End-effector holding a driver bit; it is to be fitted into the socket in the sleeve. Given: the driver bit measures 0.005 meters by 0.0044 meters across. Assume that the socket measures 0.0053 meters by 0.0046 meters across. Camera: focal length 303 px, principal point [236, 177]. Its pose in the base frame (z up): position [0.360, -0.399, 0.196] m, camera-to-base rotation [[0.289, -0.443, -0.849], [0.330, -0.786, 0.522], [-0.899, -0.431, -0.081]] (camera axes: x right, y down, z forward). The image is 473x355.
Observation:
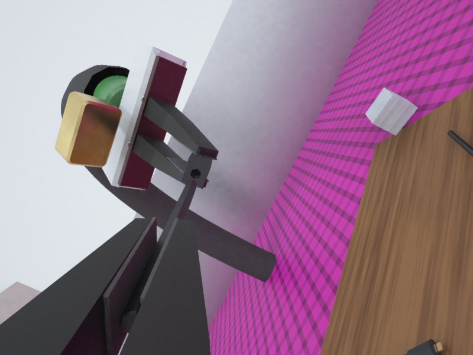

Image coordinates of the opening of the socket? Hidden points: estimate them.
[195, 173]
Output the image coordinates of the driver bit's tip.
[191, 185]
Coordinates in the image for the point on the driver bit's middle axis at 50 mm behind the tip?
[170, 235]
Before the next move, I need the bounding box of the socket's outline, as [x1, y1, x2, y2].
[190, 168, 200, 178]
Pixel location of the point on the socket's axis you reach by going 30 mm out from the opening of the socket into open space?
[188, 192]
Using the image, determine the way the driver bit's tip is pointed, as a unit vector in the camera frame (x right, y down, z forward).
[-0.03, -0.25, 0.97]
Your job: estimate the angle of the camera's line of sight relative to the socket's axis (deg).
14 degrees
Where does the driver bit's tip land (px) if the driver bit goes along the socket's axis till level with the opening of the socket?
[194, 177]
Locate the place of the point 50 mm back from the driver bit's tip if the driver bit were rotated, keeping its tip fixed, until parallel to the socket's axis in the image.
[172, 234]
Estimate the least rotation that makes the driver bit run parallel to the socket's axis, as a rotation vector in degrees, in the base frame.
[0, 0, 1]
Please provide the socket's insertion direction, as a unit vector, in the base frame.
[-0.73, 0.69, 0.06]
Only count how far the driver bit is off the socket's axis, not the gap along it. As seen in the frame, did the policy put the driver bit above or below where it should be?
Below
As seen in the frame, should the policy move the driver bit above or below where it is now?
Above
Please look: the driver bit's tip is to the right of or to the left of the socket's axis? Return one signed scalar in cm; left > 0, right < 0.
+0.06
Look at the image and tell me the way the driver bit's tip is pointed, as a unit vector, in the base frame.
[-0.72, 0.69, 0.05]
